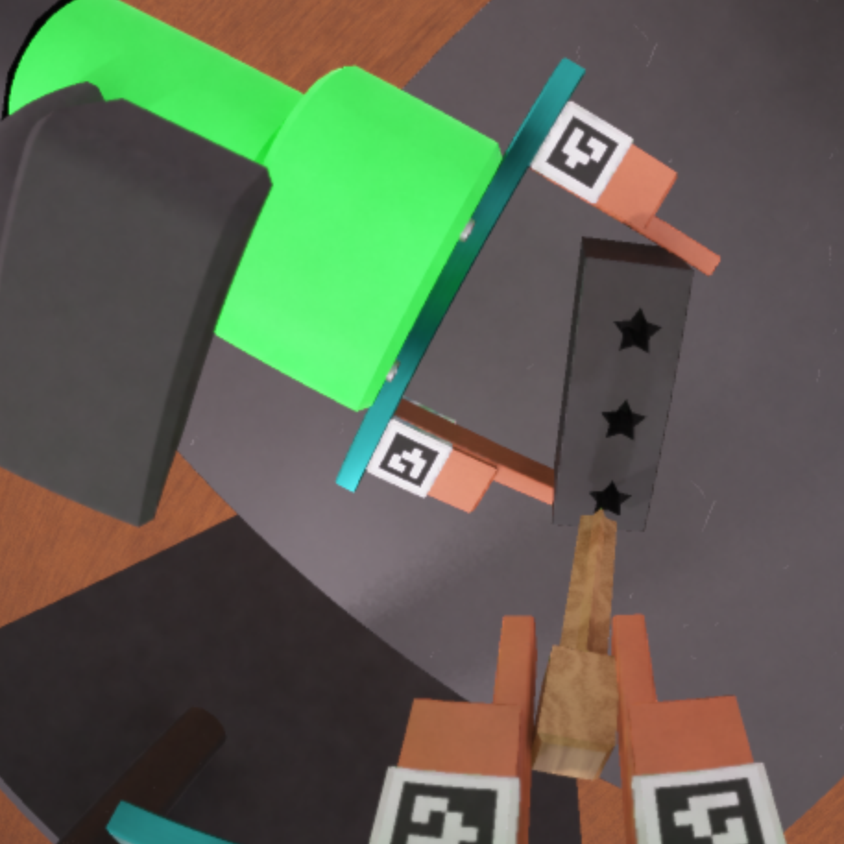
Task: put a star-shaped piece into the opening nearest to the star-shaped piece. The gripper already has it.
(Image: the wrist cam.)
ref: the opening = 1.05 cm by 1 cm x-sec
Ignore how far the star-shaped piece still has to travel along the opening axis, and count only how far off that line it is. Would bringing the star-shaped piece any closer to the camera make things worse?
No
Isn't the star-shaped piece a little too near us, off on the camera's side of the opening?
No
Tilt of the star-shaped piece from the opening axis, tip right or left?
right
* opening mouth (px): [609, 499]
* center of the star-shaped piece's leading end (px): [597, 522]
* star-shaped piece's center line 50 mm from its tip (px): [576, 697]
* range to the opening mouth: 14.2 cm
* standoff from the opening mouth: 6.8 mm
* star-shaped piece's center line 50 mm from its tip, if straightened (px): [610, 694]
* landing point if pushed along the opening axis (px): [596, 505]
